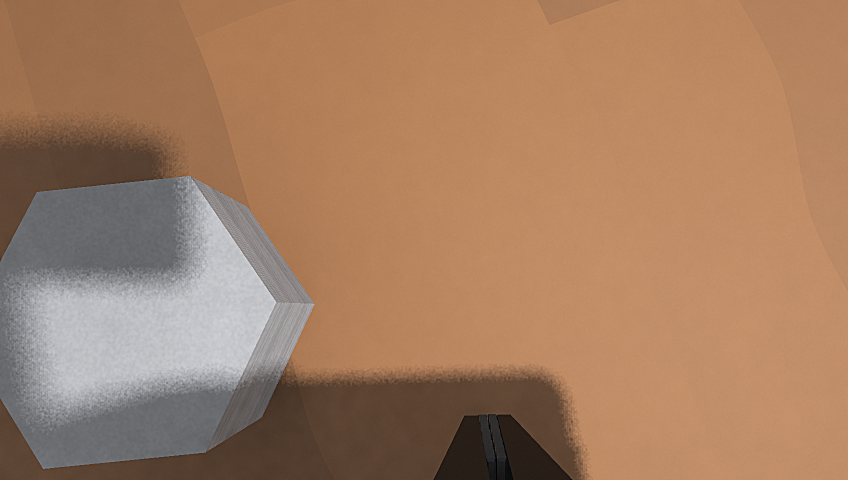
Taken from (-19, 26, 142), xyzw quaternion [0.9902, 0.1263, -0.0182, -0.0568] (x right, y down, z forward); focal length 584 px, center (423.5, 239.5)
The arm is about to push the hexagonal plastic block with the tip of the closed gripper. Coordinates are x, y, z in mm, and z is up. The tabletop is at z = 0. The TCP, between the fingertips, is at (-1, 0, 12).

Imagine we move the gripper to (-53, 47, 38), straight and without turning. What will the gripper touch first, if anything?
Nothing
